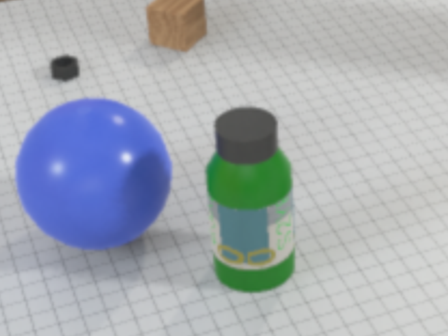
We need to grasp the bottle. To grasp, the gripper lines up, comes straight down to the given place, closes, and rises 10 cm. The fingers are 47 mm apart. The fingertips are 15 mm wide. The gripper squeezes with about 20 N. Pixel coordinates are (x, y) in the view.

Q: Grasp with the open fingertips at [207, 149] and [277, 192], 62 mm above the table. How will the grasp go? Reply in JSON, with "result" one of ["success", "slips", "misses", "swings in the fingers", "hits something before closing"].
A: {"result": "success"}
